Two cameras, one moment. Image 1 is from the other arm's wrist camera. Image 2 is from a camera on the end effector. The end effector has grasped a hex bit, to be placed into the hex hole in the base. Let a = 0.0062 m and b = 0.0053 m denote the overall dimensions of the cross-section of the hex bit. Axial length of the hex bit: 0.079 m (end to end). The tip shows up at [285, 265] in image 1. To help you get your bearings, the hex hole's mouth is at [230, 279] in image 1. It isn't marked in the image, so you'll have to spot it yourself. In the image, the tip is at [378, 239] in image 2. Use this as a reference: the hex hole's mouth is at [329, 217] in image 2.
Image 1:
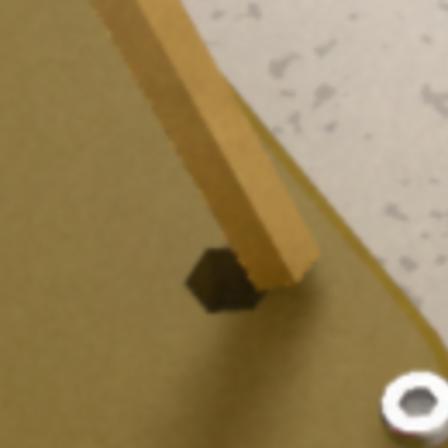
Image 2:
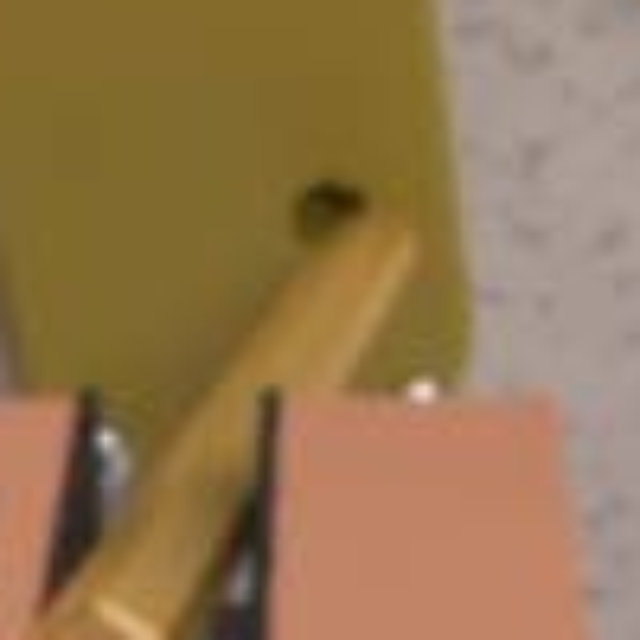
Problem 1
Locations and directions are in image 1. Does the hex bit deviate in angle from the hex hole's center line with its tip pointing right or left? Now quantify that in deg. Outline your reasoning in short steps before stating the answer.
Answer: Tip at [285, 265]
20 mm back along its center line: [170, 62]
If it were straight, that would be at [256, 92]
The difference has a component of 79.7 px left
At about 14.58 px/mm, that's 79.7 / 14.58 = 5.5 mm
Its back end leans asin(5.5 / 20) = 16° that way, so its tip points right
So: 16 deg right
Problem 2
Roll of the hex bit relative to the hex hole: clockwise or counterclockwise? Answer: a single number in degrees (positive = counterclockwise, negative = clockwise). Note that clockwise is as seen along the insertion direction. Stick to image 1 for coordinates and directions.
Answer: -8
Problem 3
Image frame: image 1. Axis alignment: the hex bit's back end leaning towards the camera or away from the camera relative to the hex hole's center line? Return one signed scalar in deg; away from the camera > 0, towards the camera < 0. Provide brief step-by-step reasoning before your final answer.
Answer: Tip at [285, 265]
20 mm back along its center line: [170, 62]
If it were straight, that would be at [256, 92]
The difference has a component of 56.4 px away from the camera
At about 11.1 px/mm, that's 56.4 / 11.1 = 5.1 mm
Its back end leans asin(5.1 / 20) = 15° that way, so its tip points towards the camera
So: 15
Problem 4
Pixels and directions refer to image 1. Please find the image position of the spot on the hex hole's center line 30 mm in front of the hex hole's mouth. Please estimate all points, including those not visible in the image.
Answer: [180, 12]
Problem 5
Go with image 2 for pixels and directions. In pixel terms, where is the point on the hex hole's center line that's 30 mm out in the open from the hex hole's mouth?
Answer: [339, 464]
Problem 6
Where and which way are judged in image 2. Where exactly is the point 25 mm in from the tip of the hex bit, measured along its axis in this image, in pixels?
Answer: [322, 326]
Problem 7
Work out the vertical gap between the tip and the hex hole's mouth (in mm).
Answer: 1.0
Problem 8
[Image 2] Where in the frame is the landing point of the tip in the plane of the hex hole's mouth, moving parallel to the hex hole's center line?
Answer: [378, 232]
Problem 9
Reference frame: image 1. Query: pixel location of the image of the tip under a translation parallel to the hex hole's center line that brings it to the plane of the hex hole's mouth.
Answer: [286, 273]
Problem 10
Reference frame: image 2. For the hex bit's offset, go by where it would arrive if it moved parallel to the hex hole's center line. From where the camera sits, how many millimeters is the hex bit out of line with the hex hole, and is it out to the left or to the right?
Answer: 3.7 mm, to the right
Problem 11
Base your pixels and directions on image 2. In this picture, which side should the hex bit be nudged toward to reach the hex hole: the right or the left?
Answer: It should be nudged toward the left.
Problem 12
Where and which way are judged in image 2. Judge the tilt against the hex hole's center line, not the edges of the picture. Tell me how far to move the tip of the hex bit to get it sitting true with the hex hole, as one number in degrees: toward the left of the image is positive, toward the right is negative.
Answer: 10°
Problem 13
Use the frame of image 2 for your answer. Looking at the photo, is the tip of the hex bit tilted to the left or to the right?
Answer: To the right.
